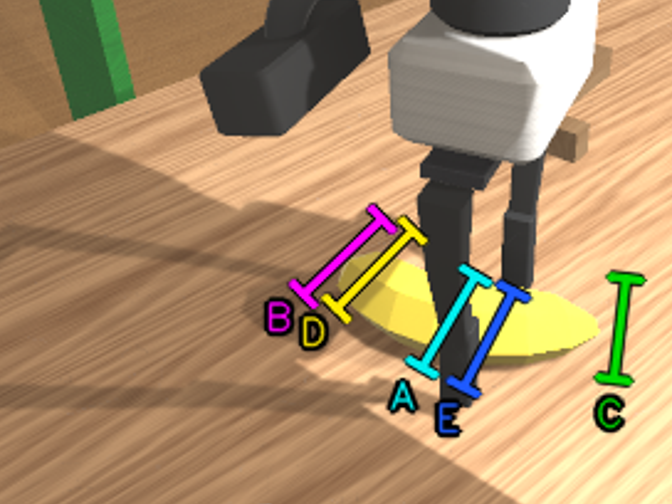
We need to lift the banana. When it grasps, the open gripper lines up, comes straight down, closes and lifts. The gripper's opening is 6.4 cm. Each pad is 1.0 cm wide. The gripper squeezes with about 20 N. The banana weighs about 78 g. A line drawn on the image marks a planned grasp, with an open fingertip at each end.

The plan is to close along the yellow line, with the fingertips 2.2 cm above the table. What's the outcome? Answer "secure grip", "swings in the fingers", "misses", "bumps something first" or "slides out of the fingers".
slides out of the fingers
